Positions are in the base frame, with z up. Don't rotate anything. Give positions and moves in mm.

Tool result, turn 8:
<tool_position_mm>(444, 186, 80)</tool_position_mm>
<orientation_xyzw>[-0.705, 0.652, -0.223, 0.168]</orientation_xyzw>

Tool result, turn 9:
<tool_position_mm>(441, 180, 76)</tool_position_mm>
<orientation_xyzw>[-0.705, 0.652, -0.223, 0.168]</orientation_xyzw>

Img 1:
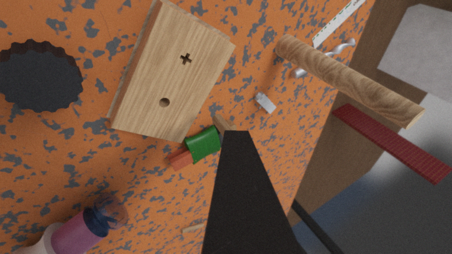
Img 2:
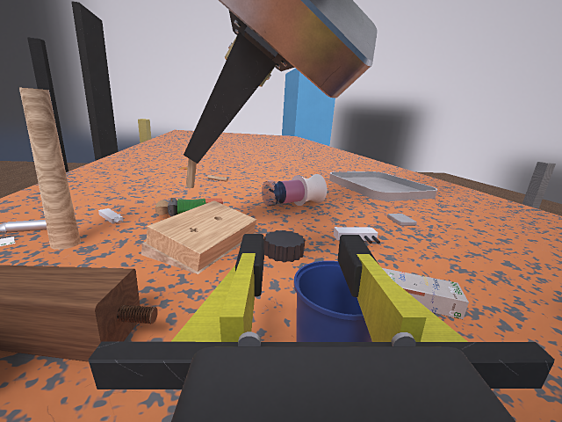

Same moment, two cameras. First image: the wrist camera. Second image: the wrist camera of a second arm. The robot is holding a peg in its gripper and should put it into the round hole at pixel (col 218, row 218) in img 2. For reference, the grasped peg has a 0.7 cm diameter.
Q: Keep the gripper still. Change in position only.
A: (0, 0, 0)
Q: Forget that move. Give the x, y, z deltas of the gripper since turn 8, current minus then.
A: (-3, -6, -4)
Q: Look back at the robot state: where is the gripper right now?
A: (441, 180, 76)
